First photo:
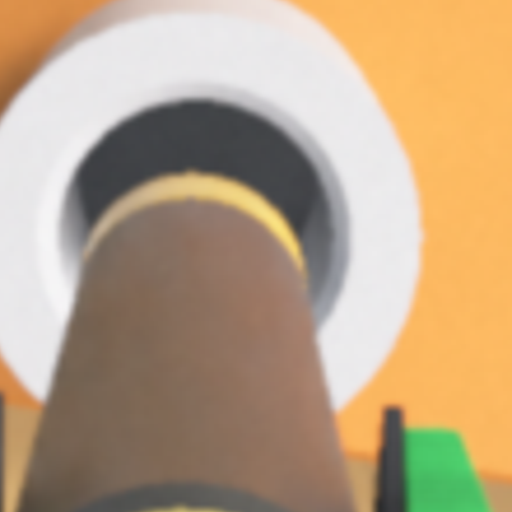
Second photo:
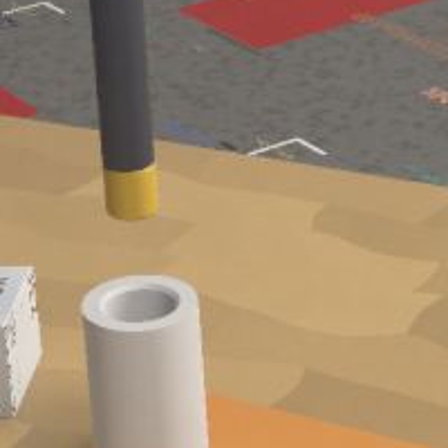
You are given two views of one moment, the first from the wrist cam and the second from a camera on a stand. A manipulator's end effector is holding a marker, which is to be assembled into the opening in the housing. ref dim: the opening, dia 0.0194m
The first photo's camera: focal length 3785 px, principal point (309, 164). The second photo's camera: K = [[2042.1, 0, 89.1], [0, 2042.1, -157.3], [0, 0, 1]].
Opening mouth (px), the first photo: (195, 238)
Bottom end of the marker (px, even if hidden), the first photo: (191, 285)
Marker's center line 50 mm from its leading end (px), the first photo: (188, 408)
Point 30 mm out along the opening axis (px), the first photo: (193, 292)
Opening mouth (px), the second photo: (139, 302)
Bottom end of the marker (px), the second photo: (132, 211)
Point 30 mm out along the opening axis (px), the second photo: (131, 199)
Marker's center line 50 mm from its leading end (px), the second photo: (118, 33)
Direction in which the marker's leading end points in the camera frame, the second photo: [0.07, 0.96, 0.26]
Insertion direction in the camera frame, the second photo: [0.08, 0.96, 0.26]
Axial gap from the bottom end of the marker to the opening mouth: 26.7 mm
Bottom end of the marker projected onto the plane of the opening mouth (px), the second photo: (139, 302)
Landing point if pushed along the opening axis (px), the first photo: (193, 238)

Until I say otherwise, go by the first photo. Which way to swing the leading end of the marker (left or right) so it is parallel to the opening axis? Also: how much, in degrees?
0°

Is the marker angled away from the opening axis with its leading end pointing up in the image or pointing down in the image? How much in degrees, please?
0°
